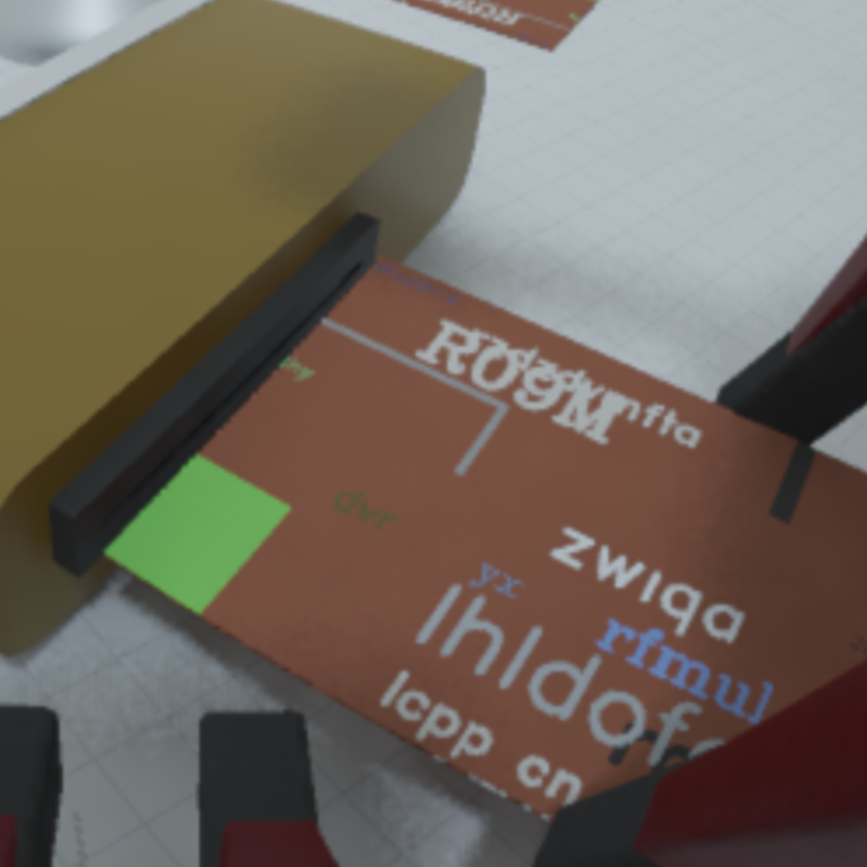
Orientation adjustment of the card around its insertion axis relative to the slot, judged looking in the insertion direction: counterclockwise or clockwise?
clockwise
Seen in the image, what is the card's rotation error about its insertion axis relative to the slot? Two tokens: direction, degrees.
anticlockwise 7
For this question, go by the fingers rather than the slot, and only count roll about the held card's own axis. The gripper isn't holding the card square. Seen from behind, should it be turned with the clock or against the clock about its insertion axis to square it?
It should be turned with the clock.
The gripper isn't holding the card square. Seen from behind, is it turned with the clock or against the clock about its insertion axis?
It's turned against the clock.
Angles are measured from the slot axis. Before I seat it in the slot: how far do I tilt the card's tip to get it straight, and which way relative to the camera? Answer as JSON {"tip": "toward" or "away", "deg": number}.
{"tip": "toward", "deg": 2}
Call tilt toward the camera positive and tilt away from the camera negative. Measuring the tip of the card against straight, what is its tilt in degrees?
-2°
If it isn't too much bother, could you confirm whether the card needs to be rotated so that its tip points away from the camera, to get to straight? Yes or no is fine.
No
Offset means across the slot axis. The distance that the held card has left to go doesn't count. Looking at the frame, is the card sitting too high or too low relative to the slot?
Too low
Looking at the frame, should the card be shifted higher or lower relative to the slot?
Higher
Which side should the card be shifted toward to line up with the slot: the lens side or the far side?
the far side
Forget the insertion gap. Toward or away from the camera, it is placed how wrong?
Too much toward the camera
